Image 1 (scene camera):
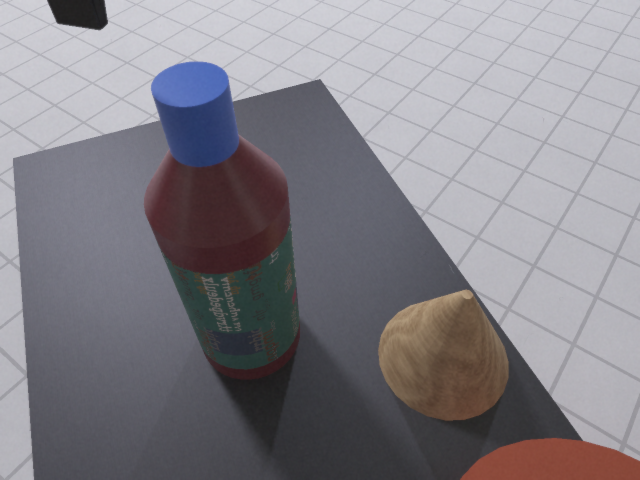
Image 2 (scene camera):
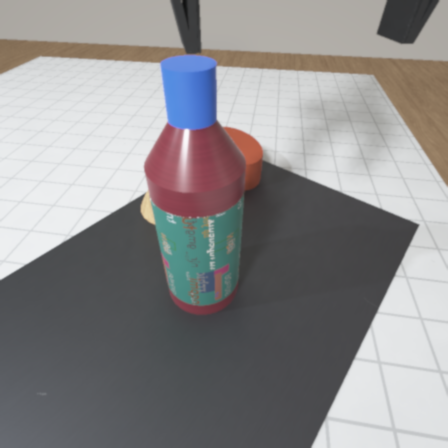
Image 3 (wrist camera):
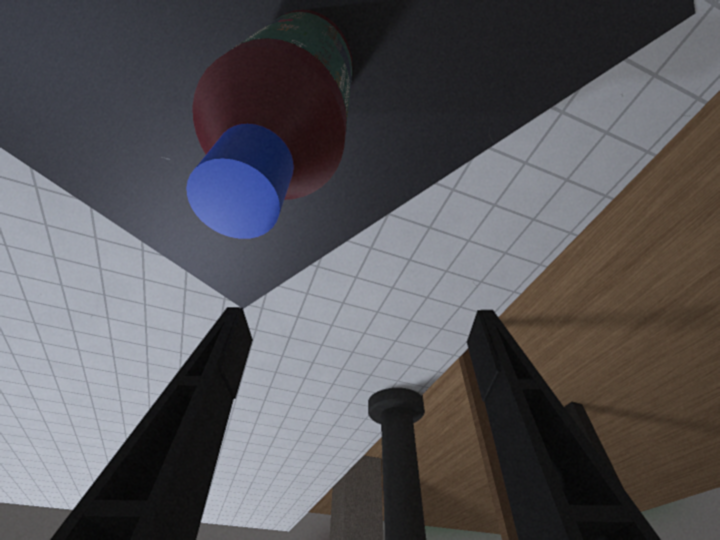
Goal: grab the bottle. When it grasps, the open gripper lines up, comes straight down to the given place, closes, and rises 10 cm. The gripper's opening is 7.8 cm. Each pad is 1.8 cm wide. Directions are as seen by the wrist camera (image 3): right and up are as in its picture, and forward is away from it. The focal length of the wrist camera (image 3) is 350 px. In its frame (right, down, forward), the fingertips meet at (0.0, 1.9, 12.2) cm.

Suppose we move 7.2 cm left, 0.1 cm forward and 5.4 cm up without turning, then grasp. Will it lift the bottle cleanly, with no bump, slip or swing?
No
